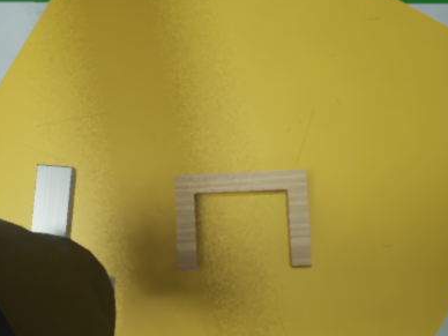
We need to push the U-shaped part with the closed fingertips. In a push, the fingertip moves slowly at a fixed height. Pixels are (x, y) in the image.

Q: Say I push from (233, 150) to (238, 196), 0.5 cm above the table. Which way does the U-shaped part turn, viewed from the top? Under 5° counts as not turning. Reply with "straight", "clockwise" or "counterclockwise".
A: straight
